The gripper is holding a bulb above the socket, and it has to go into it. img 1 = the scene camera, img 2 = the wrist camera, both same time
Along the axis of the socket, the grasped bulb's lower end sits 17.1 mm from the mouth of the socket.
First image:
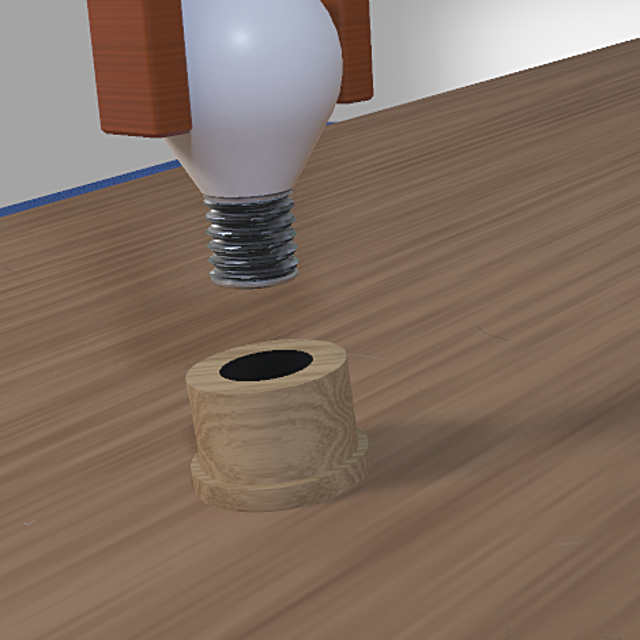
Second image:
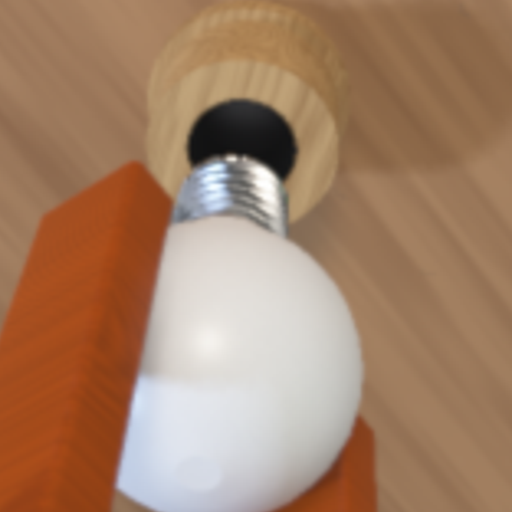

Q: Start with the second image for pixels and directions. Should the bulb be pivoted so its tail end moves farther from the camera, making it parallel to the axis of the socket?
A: no

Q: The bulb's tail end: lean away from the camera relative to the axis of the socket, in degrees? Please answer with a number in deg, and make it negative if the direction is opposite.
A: 4

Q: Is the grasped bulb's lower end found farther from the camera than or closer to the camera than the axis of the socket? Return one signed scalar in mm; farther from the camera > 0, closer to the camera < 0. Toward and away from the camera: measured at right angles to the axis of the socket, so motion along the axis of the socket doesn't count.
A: 0.4

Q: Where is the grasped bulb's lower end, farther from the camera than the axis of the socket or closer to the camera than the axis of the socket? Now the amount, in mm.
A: 0.4 mm farther
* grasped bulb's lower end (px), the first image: (255,278)
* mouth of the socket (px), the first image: (266,365)
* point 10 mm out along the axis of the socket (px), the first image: (258,315)
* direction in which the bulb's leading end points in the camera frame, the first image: [0.06, 0.95, 0.31]
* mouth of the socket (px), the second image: (241,149)
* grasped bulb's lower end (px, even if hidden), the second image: (233,201)
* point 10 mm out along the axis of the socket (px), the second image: (238,177)
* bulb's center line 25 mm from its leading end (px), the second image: (220,302)
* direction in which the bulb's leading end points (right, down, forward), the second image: [0.11, -0.51, 0.85]
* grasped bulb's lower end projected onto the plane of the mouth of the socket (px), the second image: (239,151)
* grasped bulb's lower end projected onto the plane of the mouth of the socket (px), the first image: (268,365)
